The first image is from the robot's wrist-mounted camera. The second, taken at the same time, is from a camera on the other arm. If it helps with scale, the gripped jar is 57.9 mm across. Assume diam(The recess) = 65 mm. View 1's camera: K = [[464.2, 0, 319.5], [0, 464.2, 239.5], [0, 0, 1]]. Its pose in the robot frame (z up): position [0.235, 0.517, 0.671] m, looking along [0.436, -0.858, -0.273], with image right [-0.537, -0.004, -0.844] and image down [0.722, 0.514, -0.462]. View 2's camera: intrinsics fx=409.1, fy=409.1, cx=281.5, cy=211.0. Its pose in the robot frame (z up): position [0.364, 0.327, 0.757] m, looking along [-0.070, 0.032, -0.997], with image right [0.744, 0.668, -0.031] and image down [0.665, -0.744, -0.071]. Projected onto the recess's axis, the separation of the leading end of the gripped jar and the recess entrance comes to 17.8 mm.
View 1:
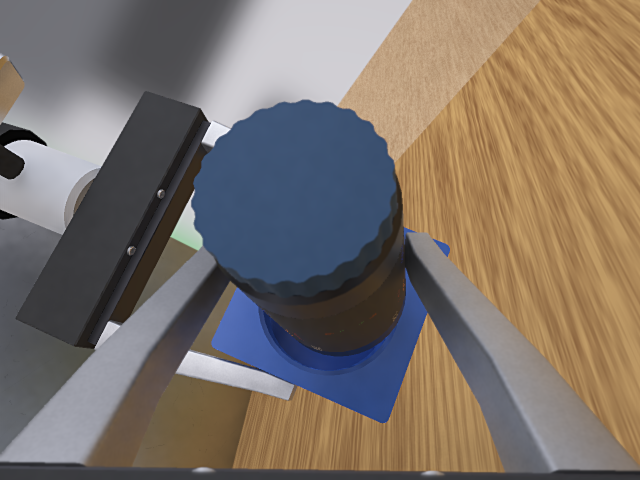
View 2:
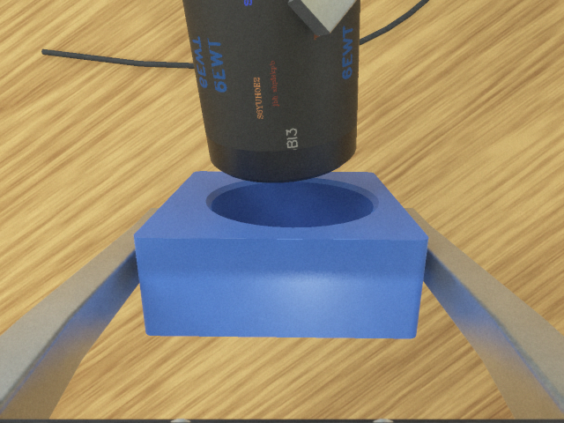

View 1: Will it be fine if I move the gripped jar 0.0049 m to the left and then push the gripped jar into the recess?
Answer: Not yet. Tilt the gripped jar's tail end 10° to the right and 8° toward the bottom of the picture, pivoting on its leading end. Then make that move, and push it straight in.

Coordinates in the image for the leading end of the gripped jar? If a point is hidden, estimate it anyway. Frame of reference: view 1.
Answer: (340, 291)

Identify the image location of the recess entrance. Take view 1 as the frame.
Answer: (329, 301)

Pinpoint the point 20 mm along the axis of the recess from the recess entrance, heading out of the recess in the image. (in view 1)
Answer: (329, 295)

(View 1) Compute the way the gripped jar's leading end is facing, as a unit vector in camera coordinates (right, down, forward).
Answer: [0.18, 0.39, 0.90]

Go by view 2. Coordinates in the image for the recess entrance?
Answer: (292, 197)

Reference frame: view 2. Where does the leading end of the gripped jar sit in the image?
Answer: (282, 151)

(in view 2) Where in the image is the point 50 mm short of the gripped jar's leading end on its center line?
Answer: (272, 14)

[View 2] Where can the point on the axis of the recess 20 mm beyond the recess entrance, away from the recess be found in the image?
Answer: (292, 148)

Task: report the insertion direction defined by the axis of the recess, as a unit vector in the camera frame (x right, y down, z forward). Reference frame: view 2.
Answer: [0.00, 0.95, 0.32]

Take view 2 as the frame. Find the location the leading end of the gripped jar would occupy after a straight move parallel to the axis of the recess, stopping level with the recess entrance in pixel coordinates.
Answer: (282, 194)

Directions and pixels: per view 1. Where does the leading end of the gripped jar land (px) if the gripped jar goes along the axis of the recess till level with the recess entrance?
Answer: (339, 297)

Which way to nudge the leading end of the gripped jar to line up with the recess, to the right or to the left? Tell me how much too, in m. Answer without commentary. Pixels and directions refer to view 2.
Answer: right, 0.0038 m

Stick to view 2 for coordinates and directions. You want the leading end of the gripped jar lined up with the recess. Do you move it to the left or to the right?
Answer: right
